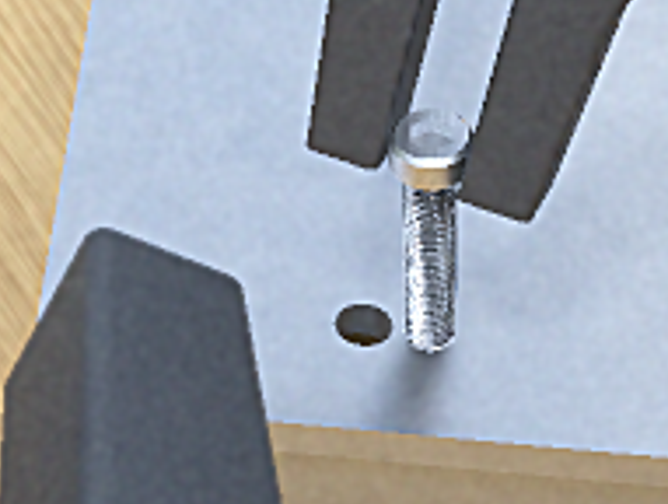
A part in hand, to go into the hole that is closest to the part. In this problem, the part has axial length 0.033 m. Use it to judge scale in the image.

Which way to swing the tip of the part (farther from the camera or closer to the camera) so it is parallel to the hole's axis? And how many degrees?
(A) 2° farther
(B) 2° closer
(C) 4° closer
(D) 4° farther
B
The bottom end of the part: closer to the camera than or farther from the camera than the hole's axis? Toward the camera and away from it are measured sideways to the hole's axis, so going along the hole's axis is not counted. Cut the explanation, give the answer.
Closer
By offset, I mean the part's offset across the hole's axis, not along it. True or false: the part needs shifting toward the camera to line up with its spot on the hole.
False
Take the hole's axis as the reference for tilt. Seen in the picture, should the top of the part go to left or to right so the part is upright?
right
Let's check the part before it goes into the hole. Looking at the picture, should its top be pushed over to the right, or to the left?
Right
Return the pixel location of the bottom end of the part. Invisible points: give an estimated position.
(429, 333)
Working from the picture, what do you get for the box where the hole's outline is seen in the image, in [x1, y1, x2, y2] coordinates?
[334, 303, 392, 346]
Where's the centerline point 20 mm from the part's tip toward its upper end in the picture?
(430, 217)
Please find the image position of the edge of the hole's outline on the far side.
(366, 304)
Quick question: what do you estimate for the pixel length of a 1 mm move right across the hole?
8.4
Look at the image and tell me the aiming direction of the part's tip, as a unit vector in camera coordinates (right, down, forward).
[0.14, 0.67, 0.72]
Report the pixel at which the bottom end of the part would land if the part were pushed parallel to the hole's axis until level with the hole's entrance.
(428, 341)
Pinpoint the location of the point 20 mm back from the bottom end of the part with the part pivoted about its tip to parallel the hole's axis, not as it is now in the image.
(448, 215)
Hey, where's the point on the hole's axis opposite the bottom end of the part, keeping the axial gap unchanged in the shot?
(364, 317)
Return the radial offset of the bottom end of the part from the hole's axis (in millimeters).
8.0
